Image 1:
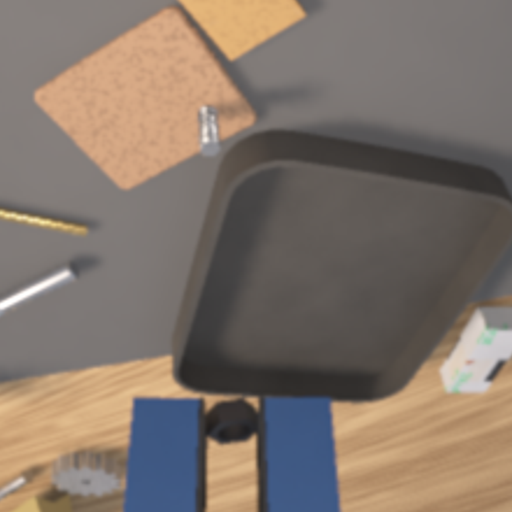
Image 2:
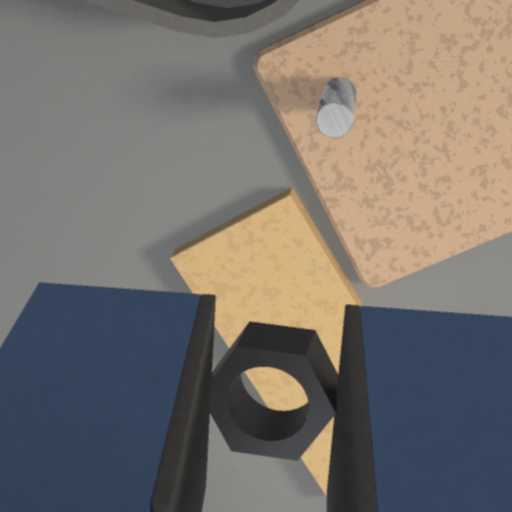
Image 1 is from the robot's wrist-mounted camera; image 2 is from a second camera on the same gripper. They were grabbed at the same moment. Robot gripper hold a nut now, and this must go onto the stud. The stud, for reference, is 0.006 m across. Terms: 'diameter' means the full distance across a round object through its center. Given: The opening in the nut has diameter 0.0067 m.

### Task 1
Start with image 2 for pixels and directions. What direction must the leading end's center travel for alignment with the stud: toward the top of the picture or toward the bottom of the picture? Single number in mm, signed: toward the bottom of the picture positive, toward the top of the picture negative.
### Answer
0.1
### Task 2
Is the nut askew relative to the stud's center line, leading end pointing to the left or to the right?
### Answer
right
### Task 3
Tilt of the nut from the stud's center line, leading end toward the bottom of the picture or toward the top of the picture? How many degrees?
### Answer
0 degrees
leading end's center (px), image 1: (230, 410)
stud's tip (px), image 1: (210, 149)
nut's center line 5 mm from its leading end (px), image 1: (234, 432)
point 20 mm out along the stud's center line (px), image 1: (213, 195)
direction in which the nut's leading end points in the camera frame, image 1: [-0.16, -0.76, 0.63]
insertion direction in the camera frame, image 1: [-0.07, -0.77, 0.63]
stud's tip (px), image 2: (334, 120)
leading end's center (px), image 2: (279, 375)
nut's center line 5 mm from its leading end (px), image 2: (267, 404)
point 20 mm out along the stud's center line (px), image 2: (326, 156)
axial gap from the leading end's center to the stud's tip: 85.2 mm
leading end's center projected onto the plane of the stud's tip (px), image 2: (334, 119)
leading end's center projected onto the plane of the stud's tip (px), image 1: (210, 149)
